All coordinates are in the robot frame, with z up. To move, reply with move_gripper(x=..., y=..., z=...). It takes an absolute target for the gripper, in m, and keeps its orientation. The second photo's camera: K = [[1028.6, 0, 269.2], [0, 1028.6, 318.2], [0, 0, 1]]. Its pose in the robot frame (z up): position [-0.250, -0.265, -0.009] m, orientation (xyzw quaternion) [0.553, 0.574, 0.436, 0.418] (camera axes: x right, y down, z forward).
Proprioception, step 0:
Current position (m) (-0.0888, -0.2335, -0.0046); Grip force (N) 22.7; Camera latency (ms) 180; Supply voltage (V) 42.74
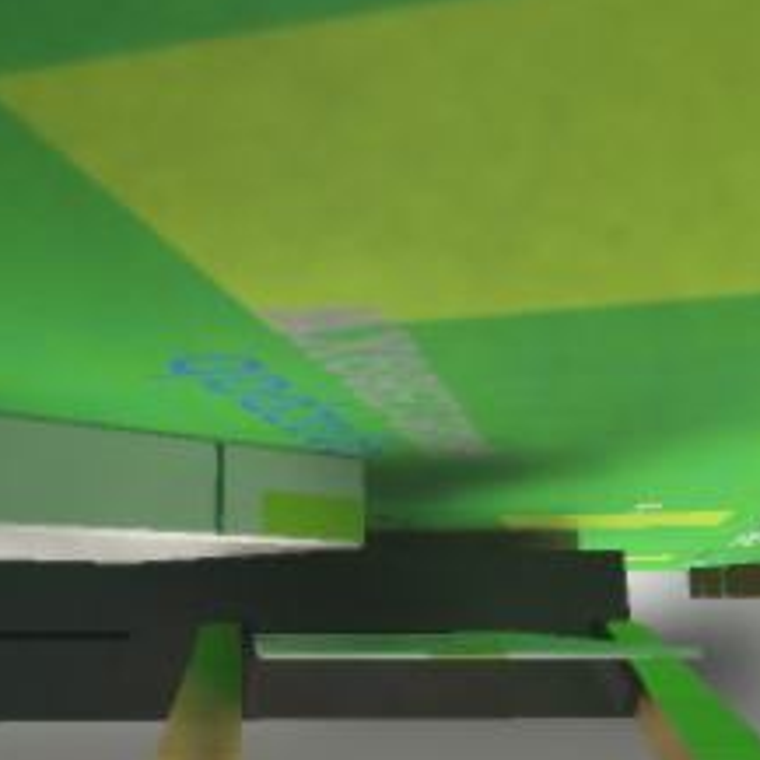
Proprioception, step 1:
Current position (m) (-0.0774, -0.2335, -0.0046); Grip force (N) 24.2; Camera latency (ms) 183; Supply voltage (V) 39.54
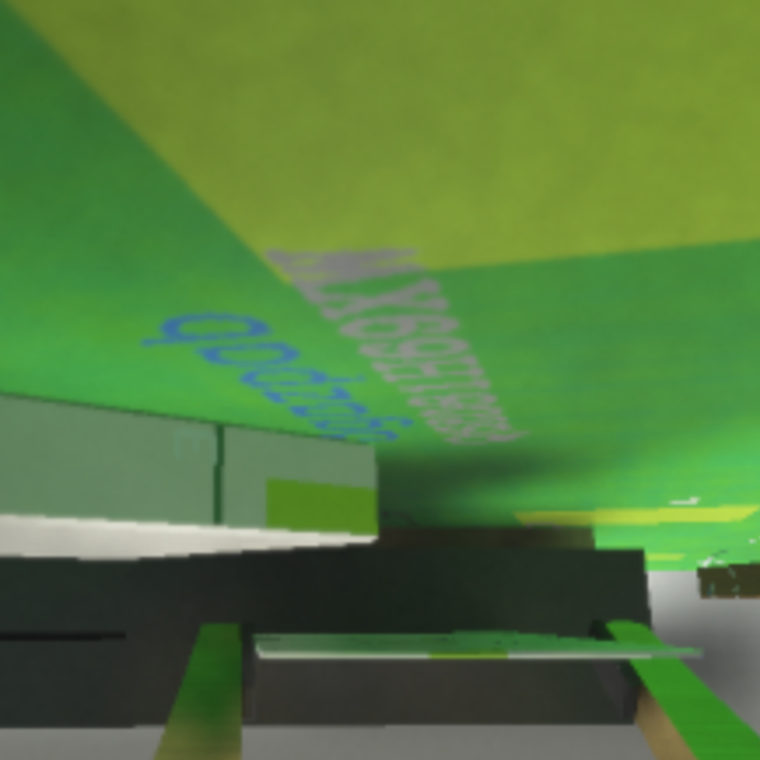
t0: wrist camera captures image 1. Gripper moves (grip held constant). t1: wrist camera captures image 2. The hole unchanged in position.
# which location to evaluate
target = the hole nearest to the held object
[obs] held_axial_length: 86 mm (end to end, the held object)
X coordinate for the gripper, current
-0.0774 m
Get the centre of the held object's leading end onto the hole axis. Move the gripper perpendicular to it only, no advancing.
move_gripper(x=-0.0774, y=-0.2335, z=-0.0046)
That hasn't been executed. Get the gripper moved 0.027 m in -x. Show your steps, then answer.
Now at (-0.0774, -0.2335, -0.0046)
Move by (-0.0270, 0.0000, 0.0000)
x: -0.0774 - 0.0270 = -0.1044
y: -0.2335 + 0.0000 = -0.2335
z: -0.0046 + 0.0000 = -0.0046
Answer: move_gripper(x=-0.1044, y=-0.2335, z=-0.0046)
